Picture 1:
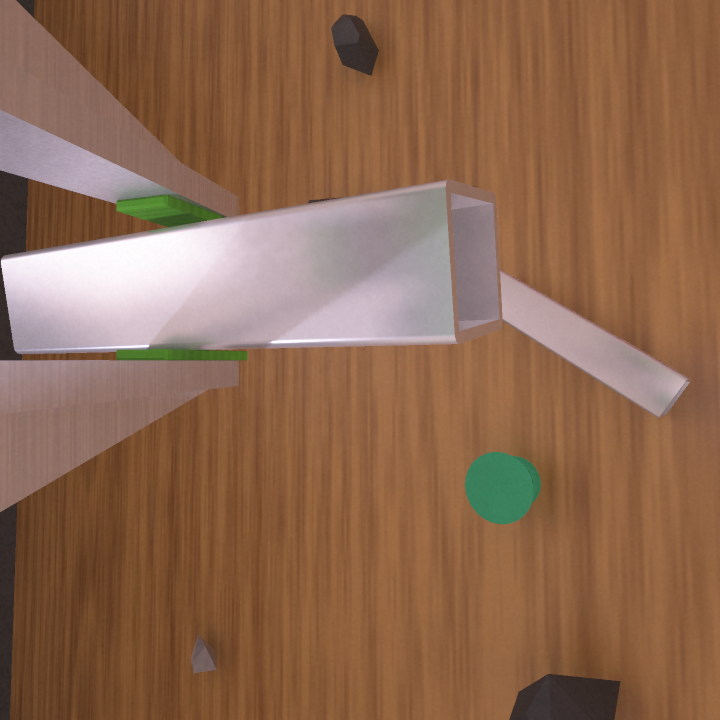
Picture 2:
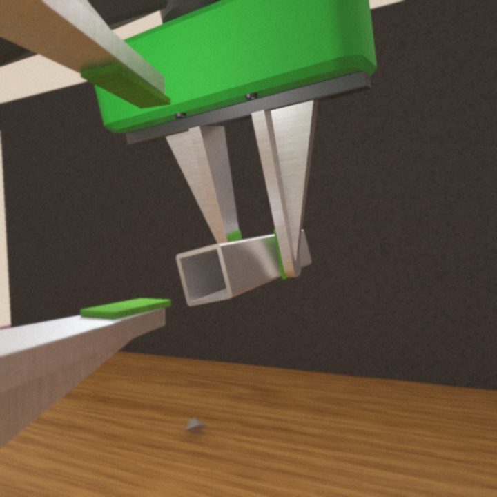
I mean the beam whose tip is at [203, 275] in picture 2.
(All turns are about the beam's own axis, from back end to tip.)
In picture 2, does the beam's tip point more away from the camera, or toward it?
toward

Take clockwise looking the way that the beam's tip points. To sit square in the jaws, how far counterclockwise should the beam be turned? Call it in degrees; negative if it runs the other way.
8

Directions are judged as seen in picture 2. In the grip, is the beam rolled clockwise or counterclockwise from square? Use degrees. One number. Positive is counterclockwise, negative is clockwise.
8

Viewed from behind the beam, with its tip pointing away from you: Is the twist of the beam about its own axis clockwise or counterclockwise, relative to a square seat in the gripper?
clockwise
